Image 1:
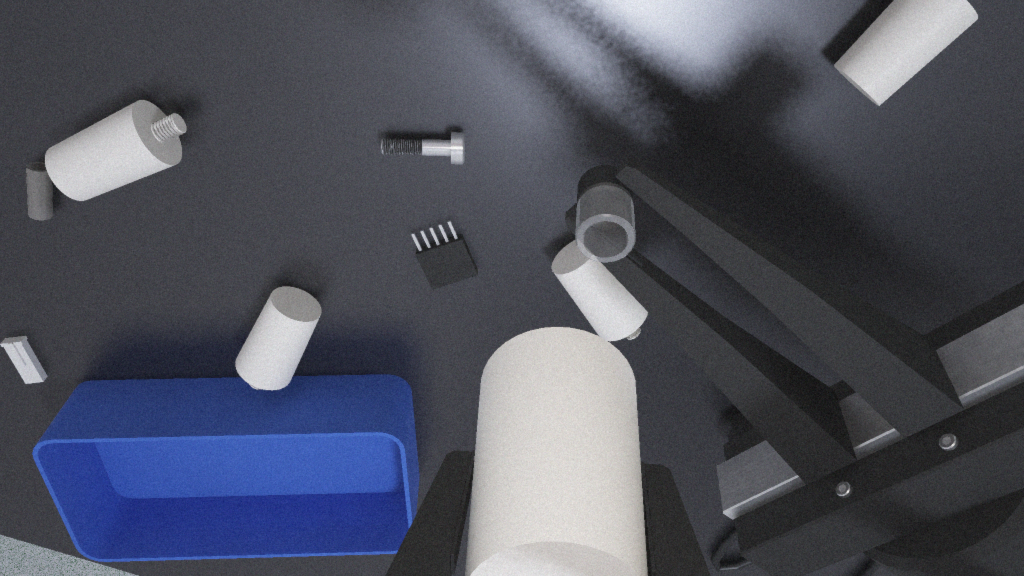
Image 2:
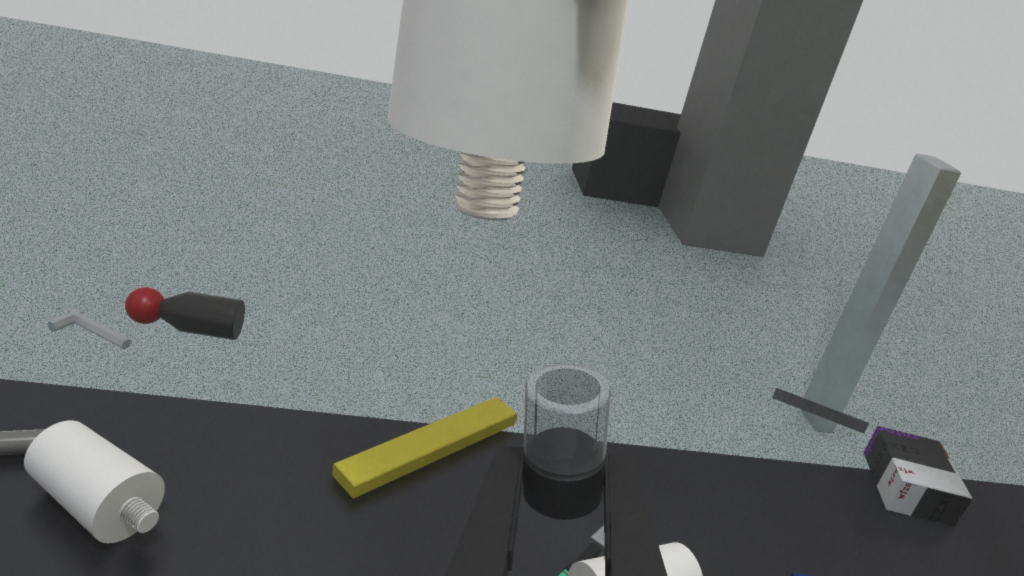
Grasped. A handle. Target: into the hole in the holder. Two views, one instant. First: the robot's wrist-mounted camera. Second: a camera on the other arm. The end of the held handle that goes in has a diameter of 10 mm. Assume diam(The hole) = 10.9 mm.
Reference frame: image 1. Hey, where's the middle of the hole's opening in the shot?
(605, 239)
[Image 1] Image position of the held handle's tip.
(558, 356)
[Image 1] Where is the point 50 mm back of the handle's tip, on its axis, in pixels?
(556, 541)
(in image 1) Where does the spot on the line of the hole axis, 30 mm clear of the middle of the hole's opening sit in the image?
(606, 324)
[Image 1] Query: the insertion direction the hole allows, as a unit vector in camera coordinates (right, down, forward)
[0.09, -0.64, 0.76]
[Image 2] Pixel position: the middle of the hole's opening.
(568, 386)
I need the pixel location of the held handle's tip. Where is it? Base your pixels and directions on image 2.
(485, 210)
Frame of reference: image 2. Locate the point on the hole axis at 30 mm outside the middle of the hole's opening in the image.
(576, 218)
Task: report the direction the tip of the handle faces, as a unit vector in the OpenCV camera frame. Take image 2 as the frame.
[-0.15, 0.91, 0.38]
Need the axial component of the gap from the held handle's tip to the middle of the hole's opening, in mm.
30 mm
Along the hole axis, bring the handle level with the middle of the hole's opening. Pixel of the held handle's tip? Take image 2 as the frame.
(486, 377)
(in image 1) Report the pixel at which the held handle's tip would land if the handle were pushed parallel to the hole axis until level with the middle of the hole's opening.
(563, 269)
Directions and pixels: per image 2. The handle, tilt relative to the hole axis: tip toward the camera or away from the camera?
toward
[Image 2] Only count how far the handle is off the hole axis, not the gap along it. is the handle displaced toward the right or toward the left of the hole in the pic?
toward the left
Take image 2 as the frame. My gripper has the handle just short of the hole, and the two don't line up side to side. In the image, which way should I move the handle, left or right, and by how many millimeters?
Right, 14 mm
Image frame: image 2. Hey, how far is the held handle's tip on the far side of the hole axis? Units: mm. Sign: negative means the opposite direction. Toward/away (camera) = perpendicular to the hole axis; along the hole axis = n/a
2
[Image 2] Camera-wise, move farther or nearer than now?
Nearer
